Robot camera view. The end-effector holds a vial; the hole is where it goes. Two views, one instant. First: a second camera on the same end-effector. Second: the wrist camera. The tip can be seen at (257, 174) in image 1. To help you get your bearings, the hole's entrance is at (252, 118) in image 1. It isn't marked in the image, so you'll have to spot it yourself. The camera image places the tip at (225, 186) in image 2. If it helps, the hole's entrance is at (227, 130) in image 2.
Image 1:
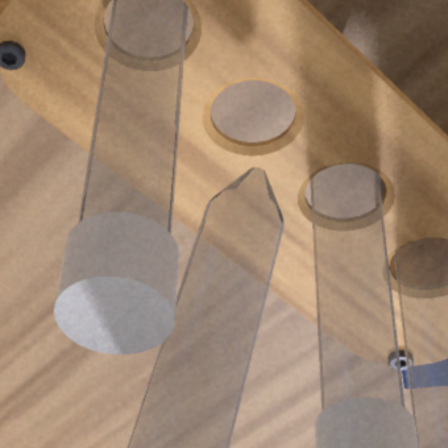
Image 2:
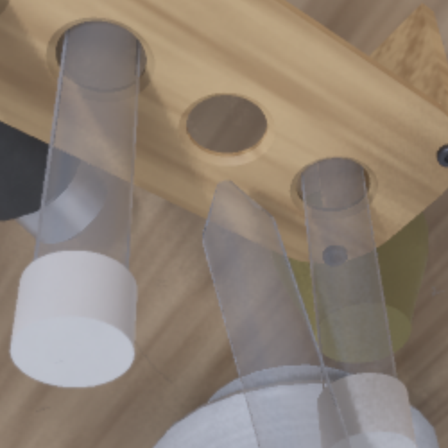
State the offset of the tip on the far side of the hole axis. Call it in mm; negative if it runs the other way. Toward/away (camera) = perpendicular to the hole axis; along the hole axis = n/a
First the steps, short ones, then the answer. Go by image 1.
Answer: Image 1: tip at (257, 174), hole at (252, 118)
Image 2: tip at (225, 186), hole at (227, 130)
Let g be the gap along the axis, d the offset away from image 1's camera, and s the offset to the right in image 1
s ≈ 0.6 mm
In image 1 it looks 7.6 mm out along the axis: 0.64 g + 0.77 d = 7.6
In image 2 it looks 7.9 mm out along the axis: 0.65 g - 0.74 d + 0.15 s = 7.9
Solving: g = 11.9 mm, d = -0.1 mm
Answer: -0.1
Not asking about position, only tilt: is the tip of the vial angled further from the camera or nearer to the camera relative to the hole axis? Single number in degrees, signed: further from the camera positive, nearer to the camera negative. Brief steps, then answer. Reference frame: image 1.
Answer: If it were straight, the vial would be seen about 43° from end-on
It's seen about 40° from end-on
Its rear end leans 43 - 40 = 3° nearer to the camera, so its tip points further from the camera
Answer: 3
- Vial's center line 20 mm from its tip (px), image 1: (227, 277)
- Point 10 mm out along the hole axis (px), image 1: (252, 165)
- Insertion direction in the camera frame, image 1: [0.09, -0.72, 0.69]
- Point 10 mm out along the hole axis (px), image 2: (228, 176)
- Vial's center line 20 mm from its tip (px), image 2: (257, 292)
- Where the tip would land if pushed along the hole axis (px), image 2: (223, 131)
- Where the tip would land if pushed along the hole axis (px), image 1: (257, 117)
